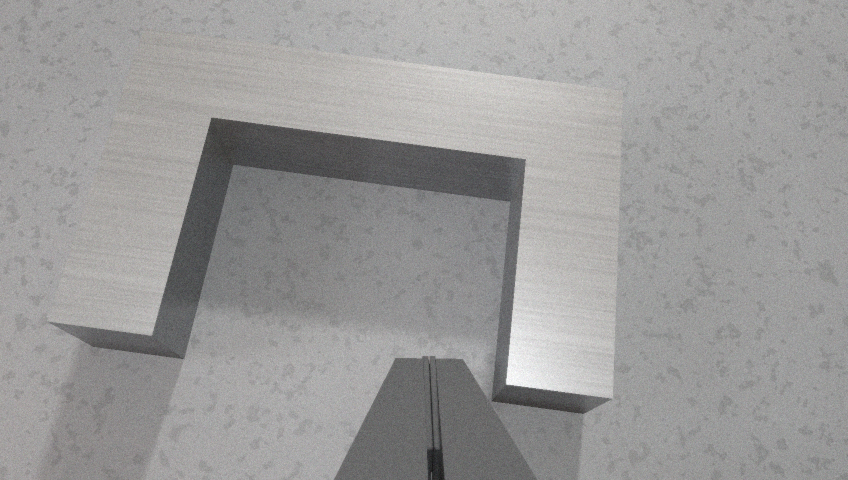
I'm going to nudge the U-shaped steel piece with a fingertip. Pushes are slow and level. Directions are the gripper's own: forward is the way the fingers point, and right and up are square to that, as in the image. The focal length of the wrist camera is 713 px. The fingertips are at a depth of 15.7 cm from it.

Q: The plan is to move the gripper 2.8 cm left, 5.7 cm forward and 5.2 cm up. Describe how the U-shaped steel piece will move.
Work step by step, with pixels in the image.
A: The push goes from (428, 372) to (318, 70).
In the image, it goes mostly up.
The center of mass is at (365, 185).
The push's line passes through the center of mass.
Pushing up, through the center of mass, slides it with almost no turn.
Answer: It slides along with almost no turn.

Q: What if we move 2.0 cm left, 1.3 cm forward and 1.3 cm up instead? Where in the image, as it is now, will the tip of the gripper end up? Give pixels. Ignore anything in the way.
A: (341, 287)

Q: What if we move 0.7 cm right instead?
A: (461, 372)

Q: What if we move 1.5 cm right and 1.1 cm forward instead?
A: (489, 343)

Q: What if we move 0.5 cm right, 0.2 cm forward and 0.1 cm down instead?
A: (452, 369)
